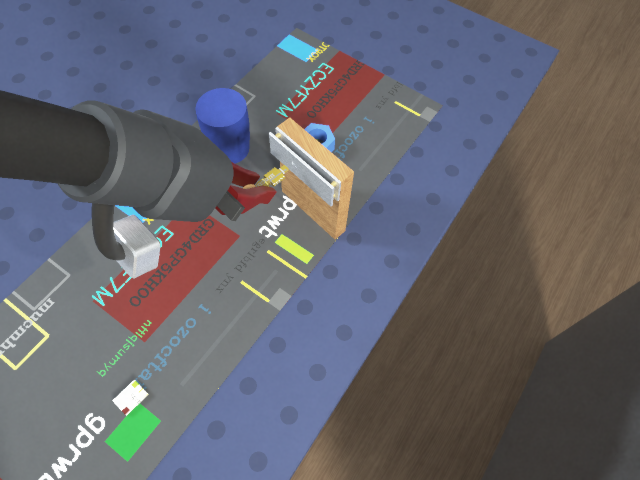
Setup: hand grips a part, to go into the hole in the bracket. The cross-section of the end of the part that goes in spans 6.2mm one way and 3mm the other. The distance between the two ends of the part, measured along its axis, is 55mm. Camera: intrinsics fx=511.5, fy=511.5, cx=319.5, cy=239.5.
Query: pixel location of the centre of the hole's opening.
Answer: [294, 164]

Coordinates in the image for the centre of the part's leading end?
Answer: [286, 167]

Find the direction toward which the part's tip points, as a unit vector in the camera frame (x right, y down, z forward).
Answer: [0.72, -0.61, 0.33]

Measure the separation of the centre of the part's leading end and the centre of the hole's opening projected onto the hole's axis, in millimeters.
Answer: 10.5

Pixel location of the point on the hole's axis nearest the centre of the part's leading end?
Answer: [286, 170]

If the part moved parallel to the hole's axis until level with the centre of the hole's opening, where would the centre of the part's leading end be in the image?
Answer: [294, 161]
